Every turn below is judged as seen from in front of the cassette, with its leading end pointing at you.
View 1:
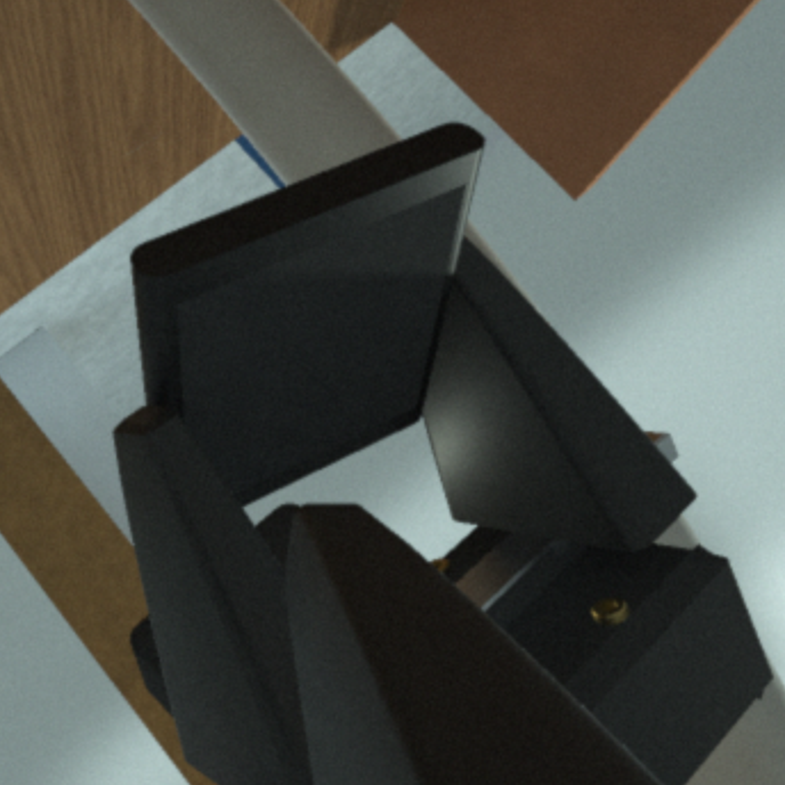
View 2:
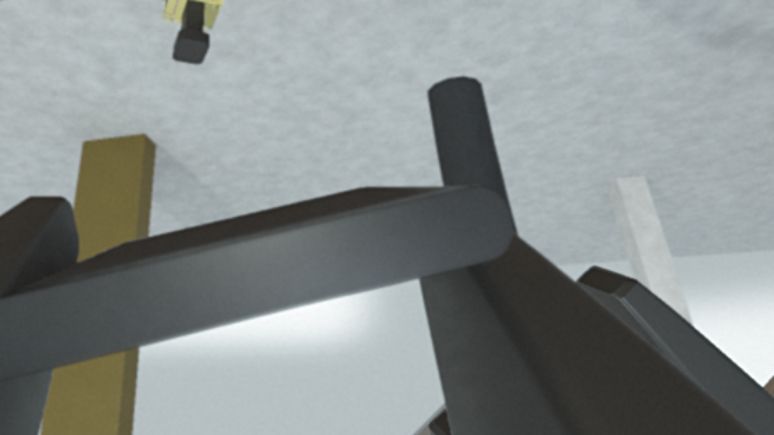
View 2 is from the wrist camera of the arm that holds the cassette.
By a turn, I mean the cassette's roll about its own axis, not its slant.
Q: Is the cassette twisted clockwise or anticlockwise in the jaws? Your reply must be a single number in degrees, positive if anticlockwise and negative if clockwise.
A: -12.6

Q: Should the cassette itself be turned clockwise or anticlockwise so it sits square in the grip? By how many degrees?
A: anticlockwise, 12.6 degrees
